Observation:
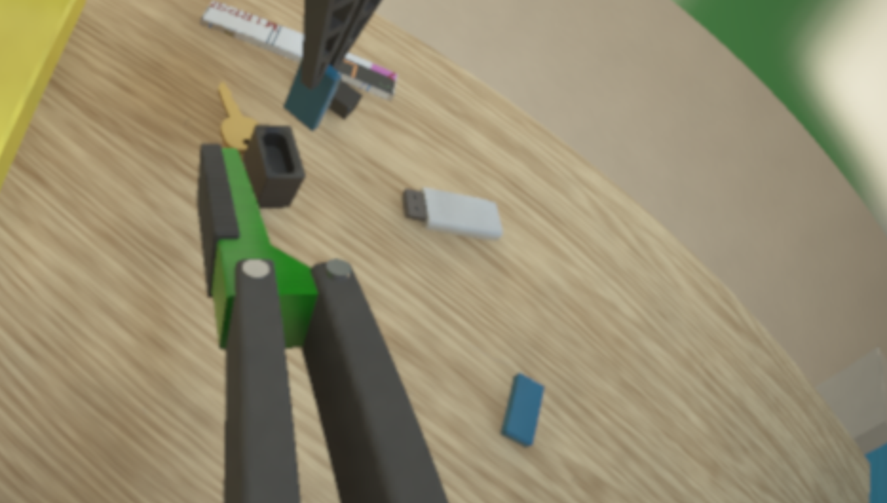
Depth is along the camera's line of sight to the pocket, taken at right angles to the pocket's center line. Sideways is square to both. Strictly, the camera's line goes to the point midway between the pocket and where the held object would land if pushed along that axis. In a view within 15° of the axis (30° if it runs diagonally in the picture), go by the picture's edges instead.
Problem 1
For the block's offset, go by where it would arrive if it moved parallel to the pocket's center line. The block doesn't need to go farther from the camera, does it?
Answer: No, it doesn't.
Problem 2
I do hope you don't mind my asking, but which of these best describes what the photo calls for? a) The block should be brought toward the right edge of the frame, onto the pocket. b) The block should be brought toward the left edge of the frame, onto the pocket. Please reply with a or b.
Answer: b
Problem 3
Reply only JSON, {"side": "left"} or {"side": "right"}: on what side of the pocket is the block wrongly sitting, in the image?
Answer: {"side": "right"}
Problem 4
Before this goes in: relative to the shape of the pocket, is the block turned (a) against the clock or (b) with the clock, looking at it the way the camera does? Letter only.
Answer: a
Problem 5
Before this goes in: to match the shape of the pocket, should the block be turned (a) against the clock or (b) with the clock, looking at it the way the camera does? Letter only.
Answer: b
